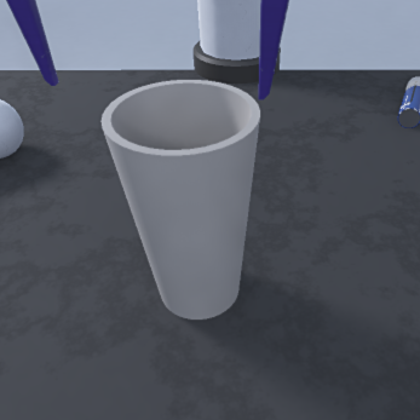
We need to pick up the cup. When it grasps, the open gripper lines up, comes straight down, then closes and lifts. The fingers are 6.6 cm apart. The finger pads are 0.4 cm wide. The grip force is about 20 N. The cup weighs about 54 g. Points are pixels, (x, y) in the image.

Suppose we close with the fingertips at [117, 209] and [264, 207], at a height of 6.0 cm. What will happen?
It's held firmly, and lifts cleanly.
